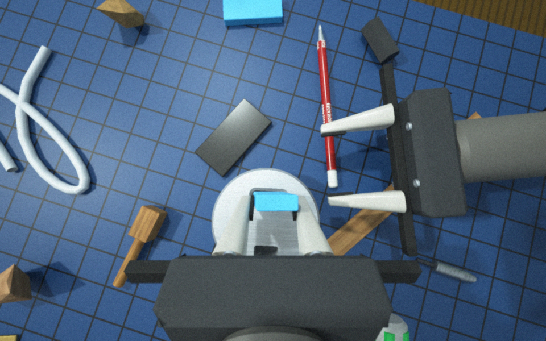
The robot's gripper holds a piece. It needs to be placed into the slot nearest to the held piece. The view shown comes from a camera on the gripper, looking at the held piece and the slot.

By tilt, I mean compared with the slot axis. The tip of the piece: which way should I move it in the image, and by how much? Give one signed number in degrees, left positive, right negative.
-6.1°
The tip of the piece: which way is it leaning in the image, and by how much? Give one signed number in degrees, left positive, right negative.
6.1°
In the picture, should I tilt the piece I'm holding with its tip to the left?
No
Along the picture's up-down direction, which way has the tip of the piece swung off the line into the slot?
Upward
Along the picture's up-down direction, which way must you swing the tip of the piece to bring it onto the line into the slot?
Downward
